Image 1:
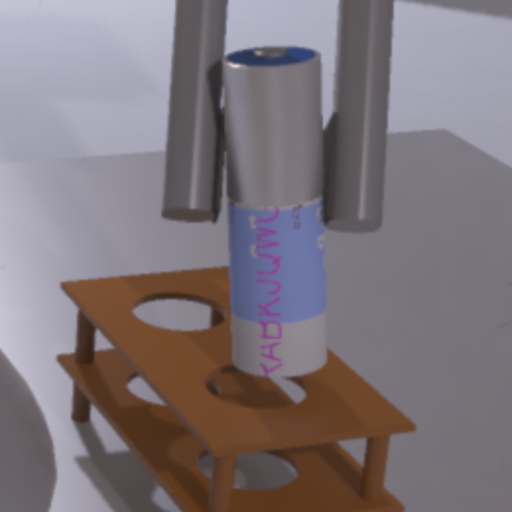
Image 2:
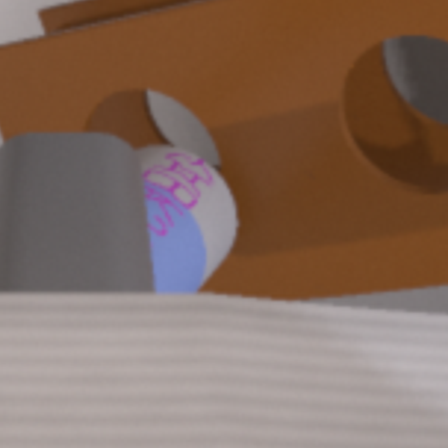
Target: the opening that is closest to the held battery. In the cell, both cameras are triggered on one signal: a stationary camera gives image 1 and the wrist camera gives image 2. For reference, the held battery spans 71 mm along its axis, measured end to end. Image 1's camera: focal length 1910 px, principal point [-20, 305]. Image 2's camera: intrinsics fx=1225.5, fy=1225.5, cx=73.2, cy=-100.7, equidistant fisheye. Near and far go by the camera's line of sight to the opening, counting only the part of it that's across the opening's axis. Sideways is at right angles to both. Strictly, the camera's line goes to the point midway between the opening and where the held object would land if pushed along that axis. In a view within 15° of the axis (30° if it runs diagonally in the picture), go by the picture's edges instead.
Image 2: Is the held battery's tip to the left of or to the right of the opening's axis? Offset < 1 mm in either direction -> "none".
Right

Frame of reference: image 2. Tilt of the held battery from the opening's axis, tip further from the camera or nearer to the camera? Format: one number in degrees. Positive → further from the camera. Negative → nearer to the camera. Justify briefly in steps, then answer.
Tip at [169, 212]
10 mm back along its center line: [142, 238]
If it were straight, that would be at [137, 244]
The difference has a component of 7.2 px nearer to the camera
At about 5.39 px/mm, that's 7.2 / 5.39 = 1.3 mm
Its rear end leans asin(1.3 / 10) = 7° that way, so its tip points further from the camera
So: +7

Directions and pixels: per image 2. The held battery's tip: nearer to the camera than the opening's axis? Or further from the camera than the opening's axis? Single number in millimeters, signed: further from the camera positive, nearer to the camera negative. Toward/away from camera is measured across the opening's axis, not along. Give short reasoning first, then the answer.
Image 2: tip at [169, 212], opening at [149, 160]
Image 1: tip at [279, 361], opening at [255, 385]
Let g be the gap along the axis, d the offset away from image 2's camera, and s the offset to the right in image 2
s ≈ 7.4 mm
In image 2 it looks 3.1 mm out along the axis: 0.62 g + 0.78 d - 0.03 s = 3.1
In image 1 it looks 6.1 mm out along the axis: 0.9 g - 0.22 d + 0.37 s = 6.1
Solving: g = 4.0 mm, d = 1.1 mm
So: +1.1
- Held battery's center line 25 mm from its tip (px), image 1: [276, 255]
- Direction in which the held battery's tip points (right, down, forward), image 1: [0.08, 0.94, 0.33]
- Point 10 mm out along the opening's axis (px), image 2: [118, 190]
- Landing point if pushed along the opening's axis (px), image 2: [181, 199]
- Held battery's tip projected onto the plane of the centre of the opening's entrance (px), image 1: [278, 377]
